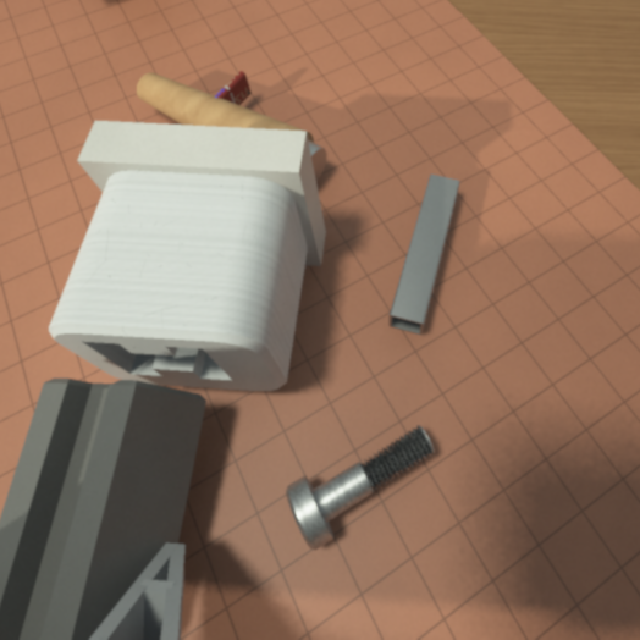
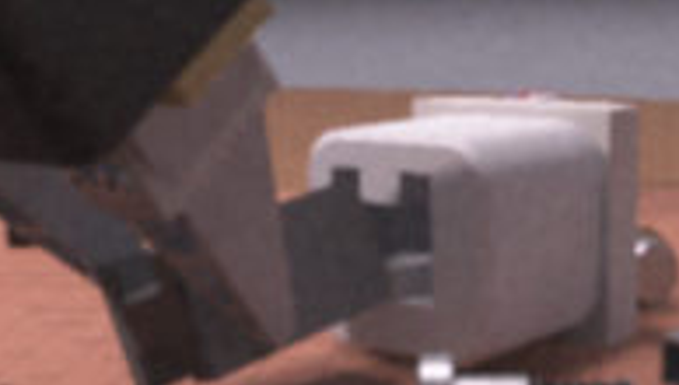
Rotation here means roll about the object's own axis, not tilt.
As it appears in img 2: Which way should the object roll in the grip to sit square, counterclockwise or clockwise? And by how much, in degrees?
Clockwise, 17.5°
